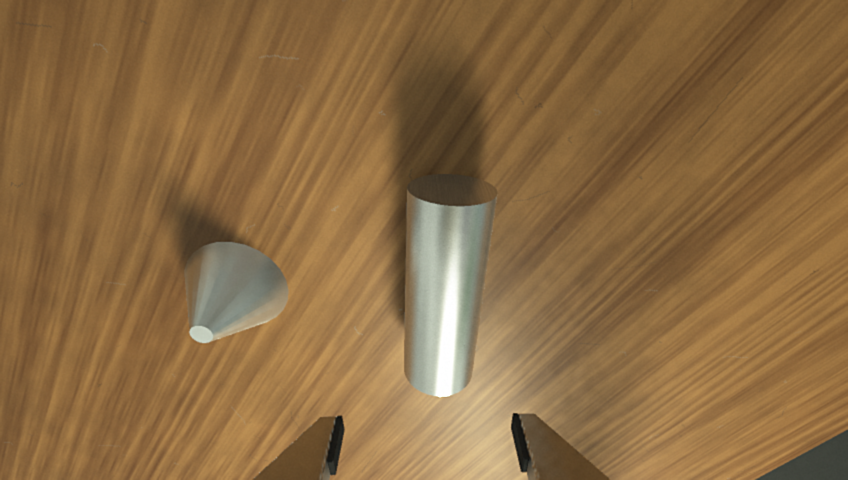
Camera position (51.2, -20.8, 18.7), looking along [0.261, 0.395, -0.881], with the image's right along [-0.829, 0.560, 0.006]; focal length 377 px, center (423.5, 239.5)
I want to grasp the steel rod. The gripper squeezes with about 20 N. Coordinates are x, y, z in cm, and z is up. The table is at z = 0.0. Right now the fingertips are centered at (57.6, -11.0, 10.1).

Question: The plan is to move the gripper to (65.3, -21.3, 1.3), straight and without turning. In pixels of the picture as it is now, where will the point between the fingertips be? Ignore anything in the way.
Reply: (181, 206)

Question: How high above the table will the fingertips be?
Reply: 1.3 cm

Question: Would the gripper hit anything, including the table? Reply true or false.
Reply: false
